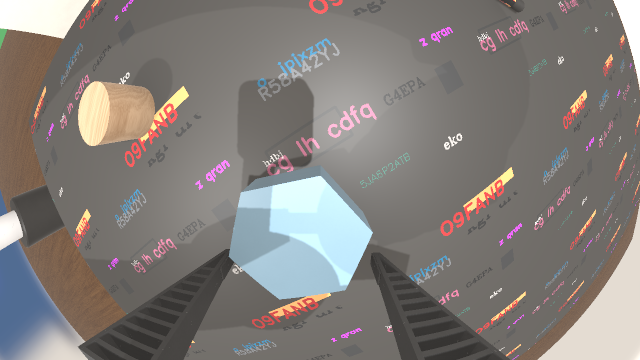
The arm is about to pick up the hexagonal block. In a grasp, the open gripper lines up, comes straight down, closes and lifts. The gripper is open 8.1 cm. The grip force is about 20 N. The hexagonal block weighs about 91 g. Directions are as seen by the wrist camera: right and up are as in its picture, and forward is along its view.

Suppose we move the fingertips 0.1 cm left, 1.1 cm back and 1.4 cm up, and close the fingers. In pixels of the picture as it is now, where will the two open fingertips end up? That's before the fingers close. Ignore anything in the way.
(223, 236) and (373, 240)

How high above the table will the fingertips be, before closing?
2.1 cm

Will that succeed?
Yes
